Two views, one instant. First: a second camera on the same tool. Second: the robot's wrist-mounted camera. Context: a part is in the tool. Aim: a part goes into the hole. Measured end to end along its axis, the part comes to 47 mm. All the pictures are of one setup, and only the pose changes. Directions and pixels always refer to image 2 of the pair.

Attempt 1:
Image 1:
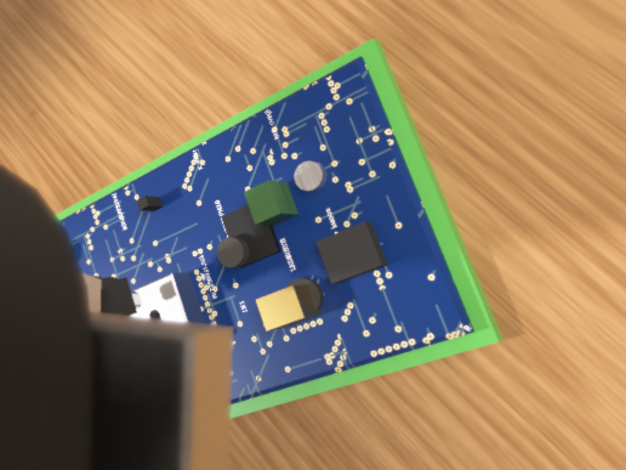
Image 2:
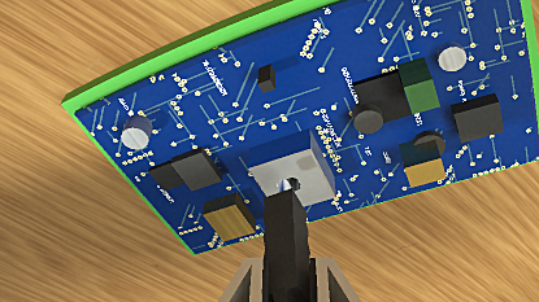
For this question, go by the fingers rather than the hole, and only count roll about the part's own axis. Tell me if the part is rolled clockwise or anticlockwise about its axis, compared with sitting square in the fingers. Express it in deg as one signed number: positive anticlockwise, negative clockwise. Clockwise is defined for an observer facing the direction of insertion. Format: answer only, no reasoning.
24
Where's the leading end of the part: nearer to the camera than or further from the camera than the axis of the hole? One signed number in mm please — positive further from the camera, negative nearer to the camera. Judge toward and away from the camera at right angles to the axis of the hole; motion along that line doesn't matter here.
-4.0
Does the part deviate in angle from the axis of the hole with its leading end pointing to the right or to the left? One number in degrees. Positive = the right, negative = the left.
-2
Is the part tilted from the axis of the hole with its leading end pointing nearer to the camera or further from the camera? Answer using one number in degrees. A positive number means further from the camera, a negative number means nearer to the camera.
3

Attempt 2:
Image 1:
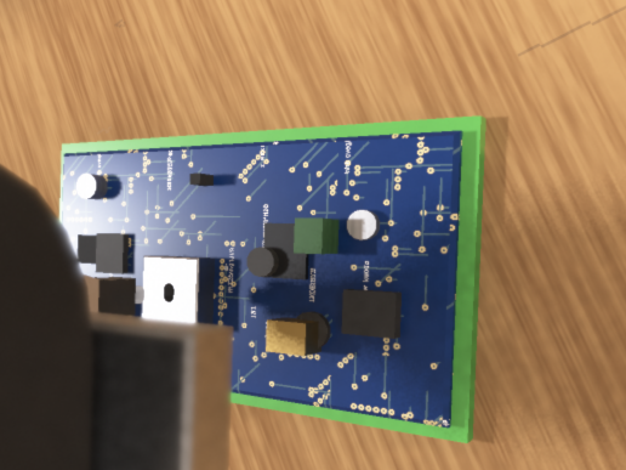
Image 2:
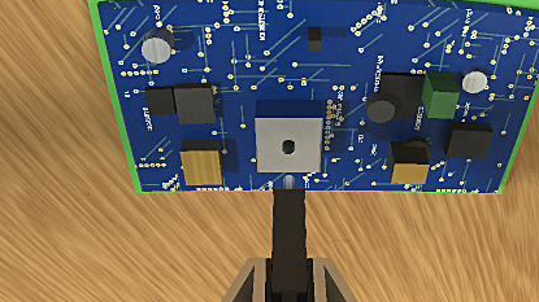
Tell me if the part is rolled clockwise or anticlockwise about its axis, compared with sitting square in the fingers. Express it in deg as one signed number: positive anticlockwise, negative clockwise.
0
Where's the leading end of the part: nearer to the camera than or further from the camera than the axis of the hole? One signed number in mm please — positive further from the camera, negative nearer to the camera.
0.0
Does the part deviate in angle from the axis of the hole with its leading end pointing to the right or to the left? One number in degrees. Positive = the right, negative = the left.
0
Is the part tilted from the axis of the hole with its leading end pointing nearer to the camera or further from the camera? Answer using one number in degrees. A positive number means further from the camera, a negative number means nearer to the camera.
0

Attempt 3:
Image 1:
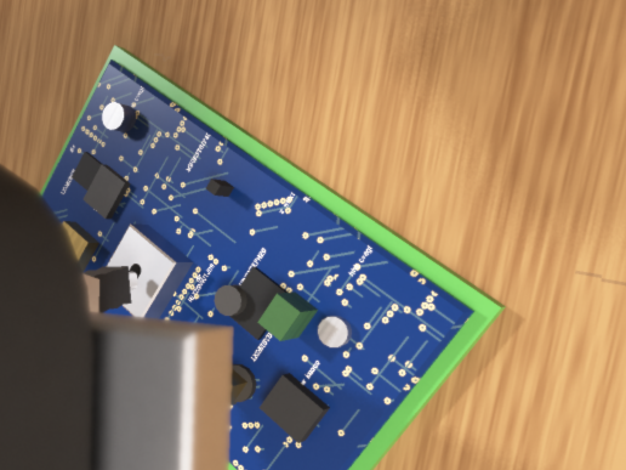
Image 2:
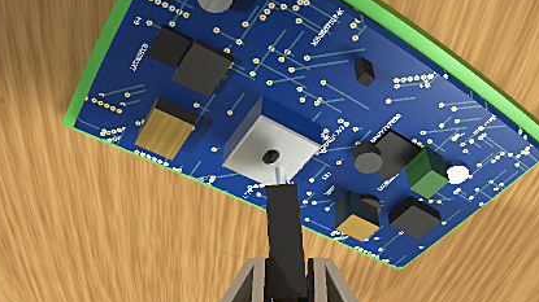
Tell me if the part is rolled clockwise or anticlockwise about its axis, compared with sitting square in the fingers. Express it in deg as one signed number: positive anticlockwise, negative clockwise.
3
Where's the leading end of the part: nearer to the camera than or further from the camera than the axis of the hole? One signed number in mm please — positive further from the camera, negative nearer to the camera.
1.2
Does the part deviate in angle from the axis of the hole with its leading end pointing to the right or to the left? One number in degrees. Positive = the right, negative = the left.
-4
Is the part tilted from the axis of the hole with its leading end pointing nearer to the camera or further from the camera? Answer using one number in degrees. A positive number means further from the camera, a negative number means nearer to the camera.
-7

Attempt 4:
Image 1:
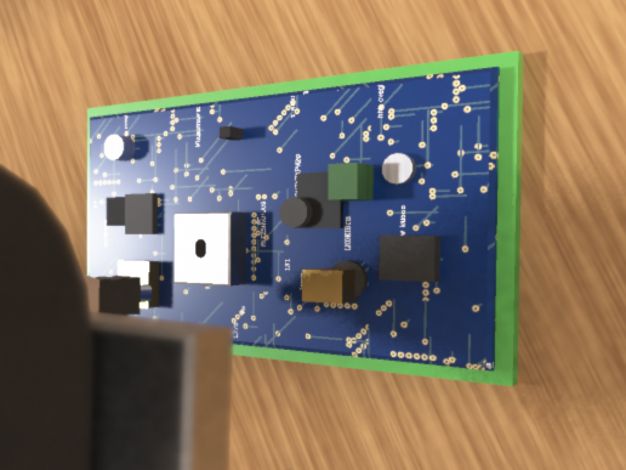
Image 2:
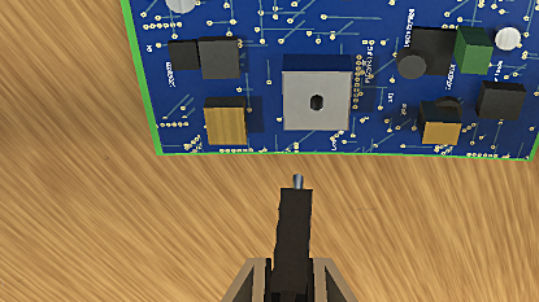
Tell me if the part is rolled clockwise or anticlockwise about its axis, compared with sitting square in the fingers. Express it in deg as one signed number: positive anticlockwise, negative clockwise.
0
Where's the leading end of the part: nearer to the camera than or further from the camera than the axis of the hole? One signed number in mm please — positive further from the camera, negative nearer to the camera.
8.7
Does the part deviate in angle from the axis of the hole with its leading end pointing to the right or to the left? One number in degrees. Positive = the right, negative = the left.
3
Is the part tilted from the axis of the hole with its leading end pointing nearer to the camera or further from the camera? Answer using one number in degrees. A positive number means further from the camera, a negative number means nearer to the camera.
0
